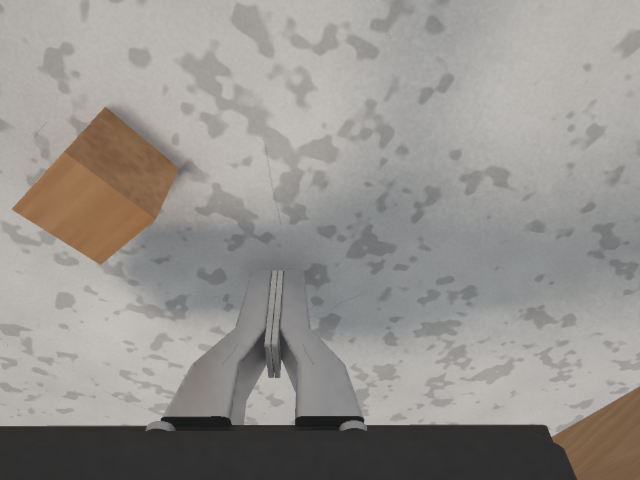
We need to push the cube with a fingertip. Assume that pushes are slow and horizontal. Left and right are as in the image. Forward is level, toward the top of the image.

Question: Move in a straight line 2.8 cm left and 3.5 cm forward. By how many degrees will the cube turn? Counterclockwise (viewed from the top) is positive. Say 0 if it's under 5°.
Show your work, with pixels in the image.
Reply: The push goes from (279, 287) to (150, 184).
In the image, it goes mostly left.
The center of mass is at (102, 187). Projected to the push's height, it's at (109, 177).
The push's line passes above the center of mass.
Pushing left, above the center of mass, turns it counterclockwise.
Answer: 24

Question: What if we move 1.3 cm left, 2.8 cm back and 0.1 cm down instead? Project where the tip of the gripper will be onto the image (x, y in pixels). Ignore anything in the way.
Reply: (243, 344)

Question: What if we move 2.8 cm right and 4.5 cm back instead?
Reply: (365, 374)

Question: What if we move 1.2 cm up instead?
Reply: (276, 320)

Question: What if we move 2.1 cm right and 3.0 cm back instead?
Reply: (349, 350)

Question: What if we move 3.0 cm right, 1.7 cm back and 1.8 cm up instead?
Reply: (386, 376)

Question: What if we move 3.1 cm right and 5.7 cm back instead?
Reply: (373, 393)

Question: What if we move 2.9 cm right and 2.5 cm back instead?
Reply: (373, 340)
